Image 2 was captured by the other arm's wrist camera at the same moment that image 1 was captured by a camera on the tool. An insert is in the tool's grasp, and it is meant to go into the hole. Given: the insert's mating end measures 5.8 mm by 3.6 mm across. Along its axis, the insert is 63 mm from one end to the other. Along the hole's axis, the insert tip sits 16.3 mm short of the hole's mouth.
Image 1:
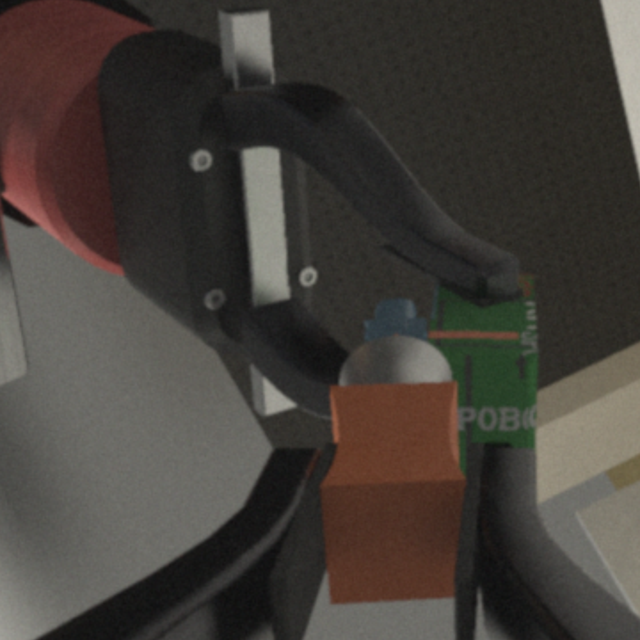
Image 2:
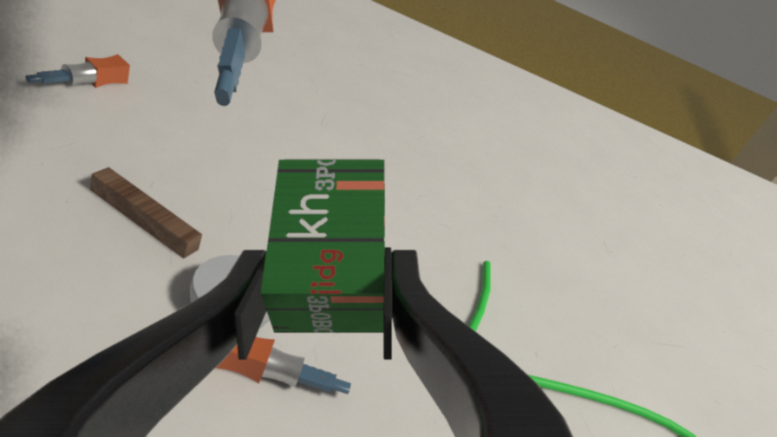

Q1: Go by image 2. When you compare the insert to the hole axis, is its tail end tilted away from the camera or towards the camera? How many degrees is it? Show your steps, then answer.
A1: Tip at (222, 97)
30 mm back along its center line: (240, 29)
If it were straight, that would be at (238, 22)
The difference has a component of 6.4 px away from the camera
At about 2.92 px/mm, that's 6.4 / 2.92 = 2.2 mm
Its tail end leans asin(2.2 / 30) = 4° that way, so its tip points towards the camera
Answer: away, 4°
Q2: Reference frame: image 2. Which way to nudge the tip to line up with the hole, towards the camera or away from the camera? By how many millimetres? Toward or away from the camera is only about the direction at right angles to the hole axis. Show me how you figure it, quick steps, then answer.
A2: Image 2: tip at (222, 97), hole at (354, 186)
Image 1: tip at (396, 309), hole at (497, 451)
Let g be the gap along the axis, d the offset away from image 2's camera, and s the offset to the right in image 2
s ≈ -35.4 mm
In image 2 it looks 20.7 mm out along the axis: 0.78 g - 0.62 d - 0.09 s = 20.7
In image 1 it looks -15.1 mm across the axis (right is positive): 0.98 d + 0.21 s = -15.1
Solving: g = 16.2 mm, d = -7.8 mm
Answer: away, 7.8 mm
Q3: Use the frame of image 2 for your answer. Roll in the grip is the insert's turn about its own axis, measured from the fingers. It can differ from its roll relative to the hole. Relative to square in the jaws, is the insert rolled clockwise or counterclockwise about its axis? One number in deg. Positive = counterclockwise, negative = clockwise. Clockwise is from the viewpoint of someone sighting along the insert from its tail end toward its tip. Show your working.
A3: Across its tip, its midline runs from (215, 97) to (229, 97)
Square in the fingers, that would run from (215, 97) to (229, 97)
So it's rolled about 0°
Answer: 0
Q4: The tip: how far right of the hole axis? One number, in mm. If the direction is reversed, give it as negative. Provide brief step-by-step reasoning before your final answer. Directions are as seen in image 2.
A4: Tip at (222, 97), hole at (354, 186)
Gap along the axis ≈ 16.3 mm
Pushed straight in, it lands at (211, 145)
Its miss has a component of 147.1 px left
Scale that way ≈ 4.15 px/mm
Offset = 147.1 / 4.15 = 35.4 mm
Answer: -35.4
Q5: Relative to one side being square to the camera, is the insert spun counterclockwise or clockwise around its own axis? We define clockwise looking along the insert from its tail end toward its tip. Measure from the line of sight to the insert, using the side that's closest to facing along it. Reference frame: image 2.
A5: clockwise
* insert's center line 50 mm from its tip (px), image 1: (396, 482)
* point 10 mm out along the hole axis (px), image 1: (497, 481)
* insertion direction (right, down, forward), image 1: [-0.03, -0.45, 0.89]
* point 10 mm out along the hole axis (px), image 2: (356, 156)
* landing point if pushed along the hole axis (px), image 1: (403, 269)
